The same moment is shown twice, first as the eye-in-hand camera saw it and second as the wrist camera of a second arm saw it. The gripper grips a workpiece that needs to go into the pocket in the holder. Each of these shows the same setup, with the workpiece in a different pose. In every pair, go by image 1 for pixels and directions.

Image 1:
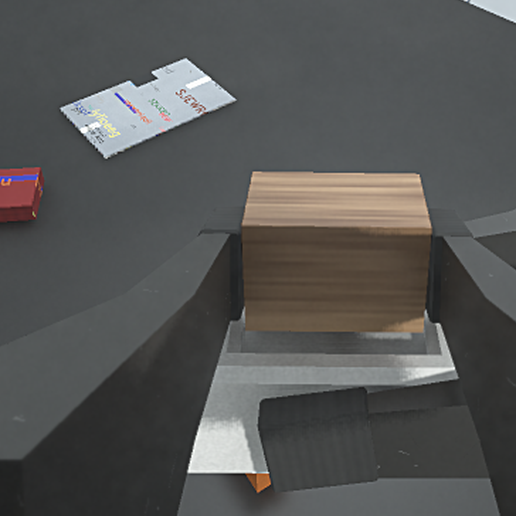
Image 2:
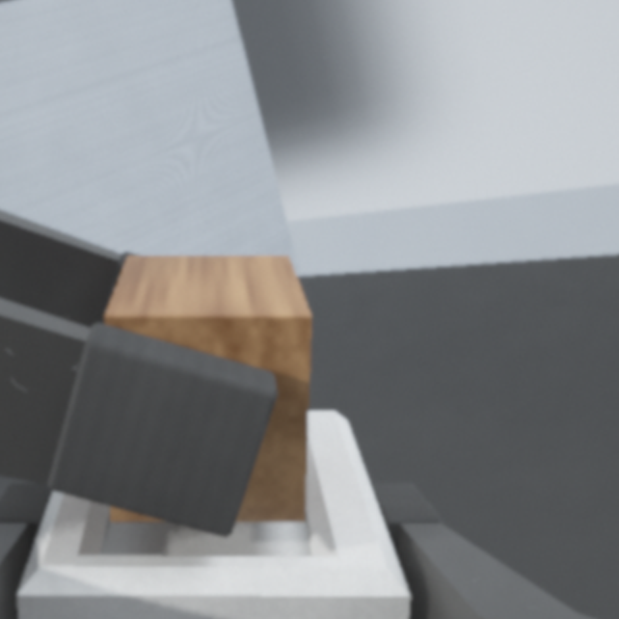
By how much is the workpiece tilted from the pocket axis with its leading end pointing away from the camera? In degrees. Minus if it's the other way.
0
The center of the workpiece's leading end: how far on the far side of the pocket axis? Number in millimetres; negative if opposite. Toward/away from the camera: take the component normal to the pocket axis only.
0
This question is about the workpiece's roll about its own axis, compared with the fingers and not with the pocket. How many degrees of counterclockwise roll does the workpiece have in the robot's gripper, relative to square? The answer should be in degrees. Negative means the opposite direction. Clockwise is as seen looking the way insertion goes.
0
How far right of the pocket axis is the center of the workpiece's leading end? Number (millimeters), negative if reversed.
0
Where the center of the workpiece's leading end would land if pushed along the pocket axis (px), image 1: (333, 308)

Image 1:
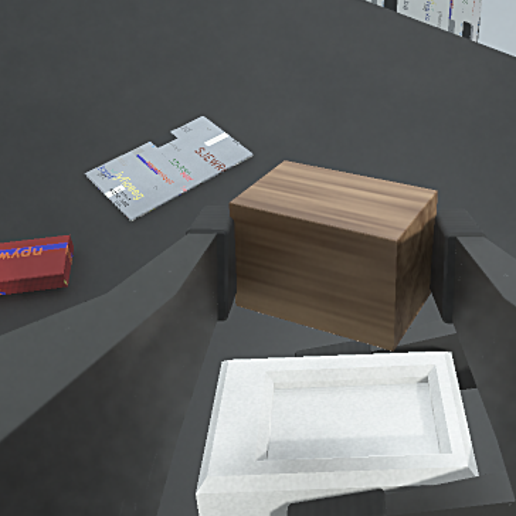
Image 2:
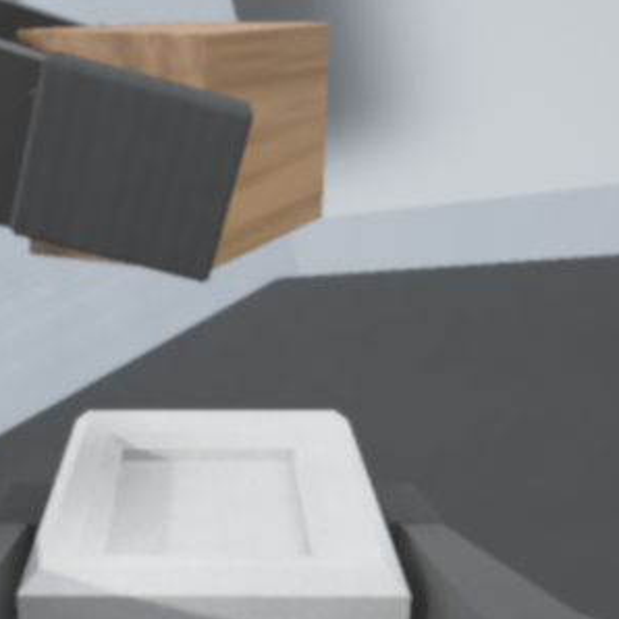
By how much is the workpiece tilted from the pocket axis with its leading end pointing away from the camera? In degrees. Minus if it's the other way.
0
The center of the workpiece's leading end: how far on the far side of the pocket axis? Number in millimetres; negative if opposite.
-2
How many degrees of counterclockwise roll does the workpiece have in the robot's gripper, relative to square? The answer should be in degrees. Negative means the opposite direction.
-26
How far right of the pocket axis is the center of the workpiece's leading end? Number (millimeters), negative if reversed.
-2
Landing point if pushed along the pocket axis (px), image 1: (341, 417)
